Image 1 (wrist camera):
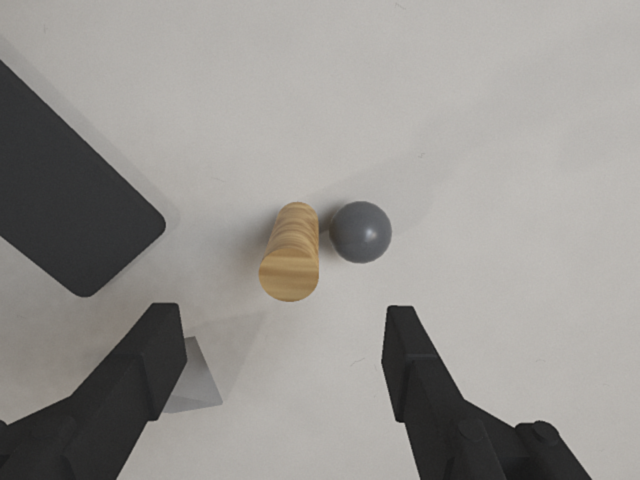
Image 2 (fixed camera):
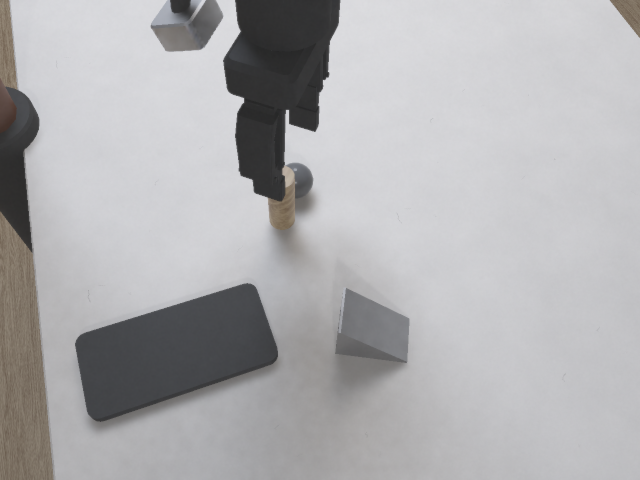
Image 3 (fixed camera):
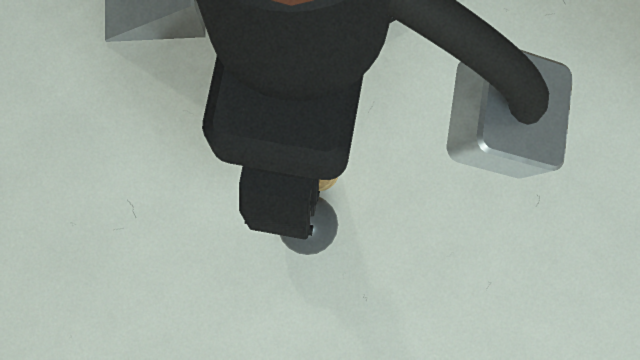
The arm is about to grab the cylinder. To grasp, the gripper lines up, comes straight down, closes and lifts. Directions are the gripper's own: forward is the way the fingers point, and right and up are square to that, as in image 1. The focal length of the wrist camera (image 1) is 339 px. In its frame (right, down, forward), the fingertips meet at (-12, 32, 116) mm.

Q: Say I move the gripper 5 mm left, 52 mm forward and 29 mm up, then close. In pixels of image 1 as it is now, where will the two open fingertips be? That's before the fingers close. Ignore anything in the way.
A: (206, 208) and (356, 210)

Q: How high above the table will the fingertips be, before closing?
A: 47 mm

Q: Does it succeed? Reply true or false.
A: false
